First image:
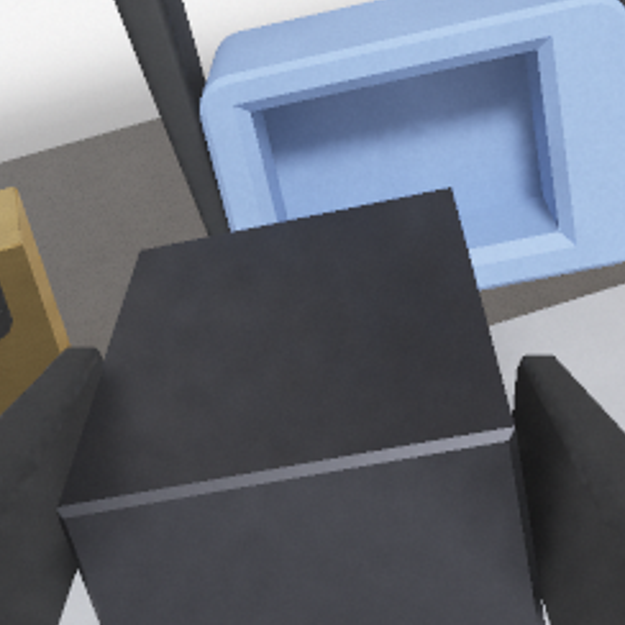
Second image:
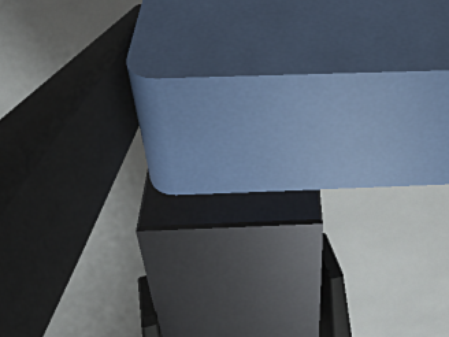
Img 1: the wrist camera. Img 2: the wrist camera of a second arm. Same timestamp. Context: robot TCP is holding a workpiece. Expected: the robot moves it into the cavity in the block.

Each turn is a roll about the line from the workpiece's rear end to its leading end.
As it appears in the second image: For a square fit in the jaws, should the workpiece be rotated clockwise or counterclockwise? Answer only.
counterclockwise
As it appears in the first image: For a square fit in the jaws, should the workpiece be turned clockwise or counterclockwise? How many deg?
clockwise, 13.1 degrees
